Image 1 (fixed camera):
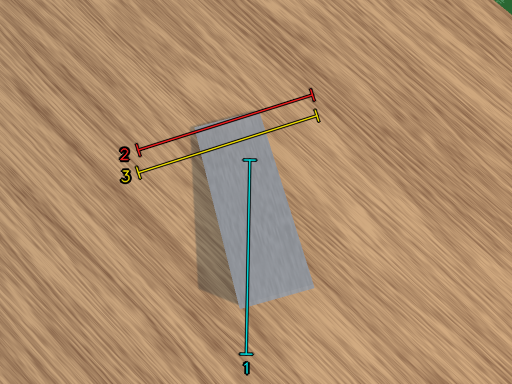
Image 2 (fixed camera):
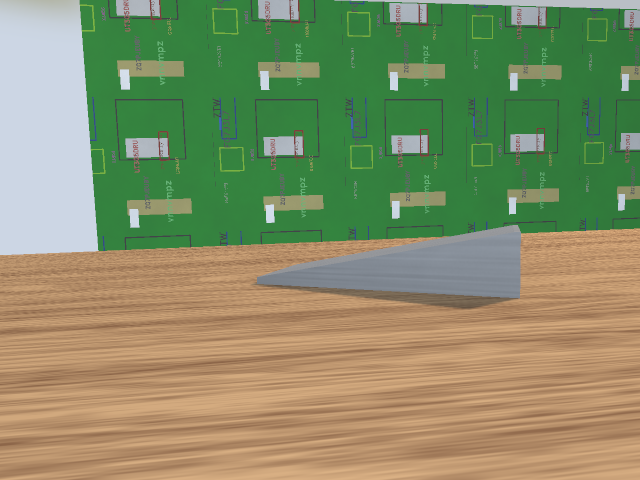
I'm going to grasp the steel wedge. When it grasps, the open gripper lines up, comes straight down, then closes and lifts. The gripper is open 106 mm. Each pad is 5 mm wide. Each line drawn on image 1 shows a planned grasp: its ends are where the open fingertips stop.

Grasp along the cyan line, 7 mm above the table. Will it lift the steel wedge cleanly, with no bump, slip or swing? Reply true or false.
false
